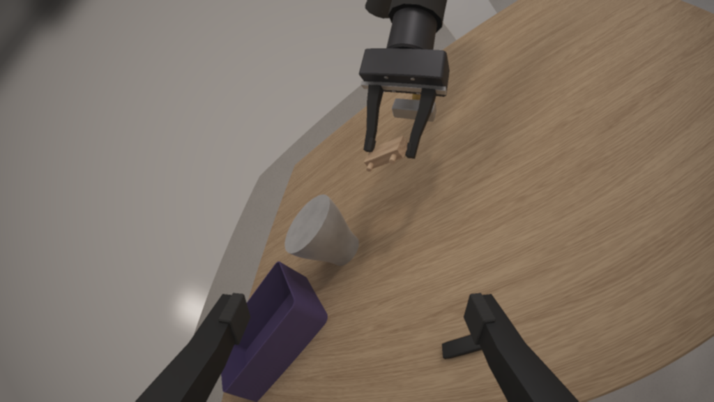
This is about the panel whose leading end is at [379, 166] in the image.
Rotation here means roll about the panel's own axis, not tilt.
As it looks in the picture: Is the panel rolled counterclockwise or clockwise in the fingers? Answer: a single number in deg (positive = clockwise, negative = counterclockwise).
-30.2
